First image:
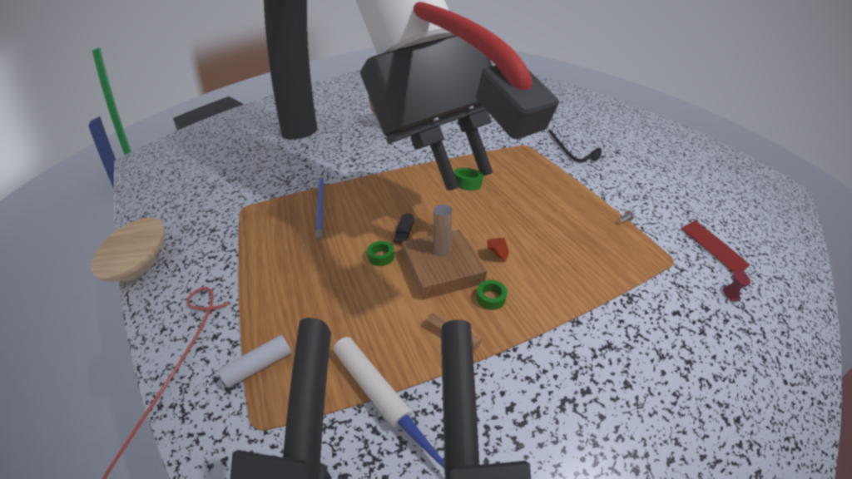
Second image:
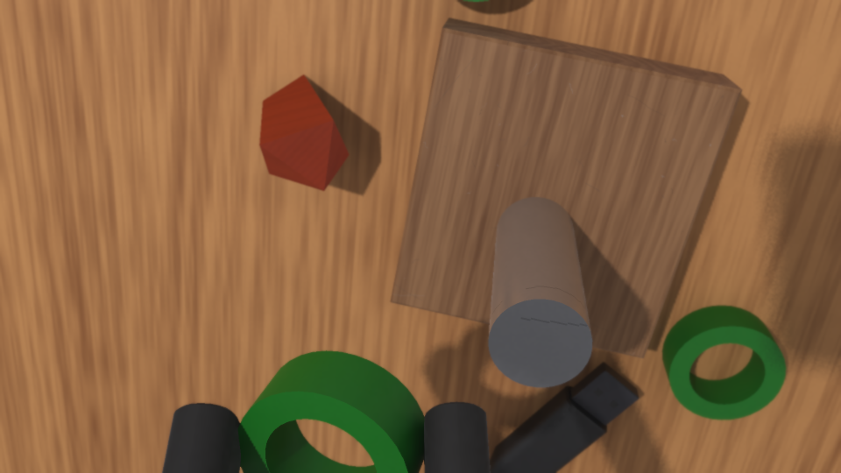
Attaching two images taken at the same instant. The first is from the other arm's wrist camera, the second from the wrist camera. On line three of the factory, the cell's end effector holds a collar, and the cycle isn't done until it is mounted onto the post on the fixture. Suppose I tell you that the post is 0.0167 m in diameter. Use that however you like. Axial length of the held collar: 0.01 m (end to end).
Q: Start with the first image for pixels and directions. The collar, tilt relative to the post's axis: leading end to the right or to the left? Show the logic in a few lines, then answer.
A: Leading end at x=466, y=184
10 mm back along its center line: x=468, y=173
If it were straight, that would be at x=467, y=174
The difference has a component of 1.2 px to the right
At about 1.14 px/mm, that's 1.2 / 1.14 = 1.1 mm
Its back end leans asin(1.1 / 10) = 6° that way, so its leading end points to the left
So: left
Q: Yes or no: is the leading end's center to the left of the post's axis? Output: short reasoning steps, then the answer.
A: Leading end at x=466, y=184, post at x=442, y=210
Gap along the axis ≈ 13.1 mm
Pushed straight on, it lands at x=466, y=196
Its miss has a component of 22.7 px to the right
Scale that way ≈ 1.13 px/mm
Offset = 22.7 / 1.13 = 20.1 mm
So: no
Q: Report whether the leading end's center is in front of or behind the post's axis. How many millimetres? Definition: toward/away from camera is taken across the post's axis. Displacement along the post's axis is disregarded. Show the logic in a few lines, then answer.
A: The first image: leading end at x=466, y=184, post at x=442, y=210
The second image: leading end at x=346, y=422, post at x=539, y=344
Let g be the gap along the axis, d the offset away from the first image's camera, and s the offset to the right in the first image
s ≈ 20.0 mm
In the first image it looks 23.5 mm out along the axis: 0.82 g + 0.57 d - 0.02 s = 23.5
In the second image it looks -30.1 mm across the axis (right is positive): -0.63 d - 0.77 s = -30.1
Solving: g = 12.9 mm, d = 23.3 mm
So: behind, 23.3 mm
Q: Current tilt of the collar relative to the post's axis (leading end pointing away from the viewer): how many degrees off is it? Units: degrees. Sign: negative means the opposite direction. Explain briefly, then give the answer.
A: If it were straight, the collar would be seen about 59° from end-on
It's seen about 66° from end-on
Its back end leans 66 - 59 = 7° away from the viewer, so its leading end points toward the viewer
So: -7
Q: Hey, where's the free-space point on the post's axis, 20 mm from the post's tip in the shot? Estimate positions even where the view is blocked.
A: x=443, y=190
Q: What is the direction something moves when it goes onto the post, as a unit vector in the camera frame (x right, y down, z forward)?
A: [0.01, 0.77, 0.64]
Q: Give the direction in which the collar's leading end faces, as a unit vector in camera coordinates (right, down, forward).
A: [-0.10, 0.83, 0.55]
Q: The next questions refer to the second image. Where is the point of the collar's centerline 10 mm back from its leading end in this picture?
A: x=321, y=466
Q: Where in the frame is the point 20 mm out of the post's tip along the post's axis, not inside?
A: x=543, y=421
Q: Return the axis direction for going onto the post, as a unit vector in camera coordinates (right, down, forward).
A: [0.12, -0.40, 0.91]
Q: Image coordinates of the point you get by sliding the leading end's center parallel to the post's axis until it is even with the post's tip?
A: x=362, y=374
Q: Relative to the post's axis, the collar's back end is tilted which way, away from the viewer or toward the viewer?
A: away
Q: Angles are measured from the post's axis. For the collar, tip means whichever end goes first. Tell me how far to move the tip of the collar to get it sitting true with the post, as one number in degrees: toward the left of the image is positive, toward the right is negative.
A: 8°
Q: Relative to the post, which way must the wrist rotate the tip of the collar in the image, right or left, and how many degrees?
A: Left, 8 degrees
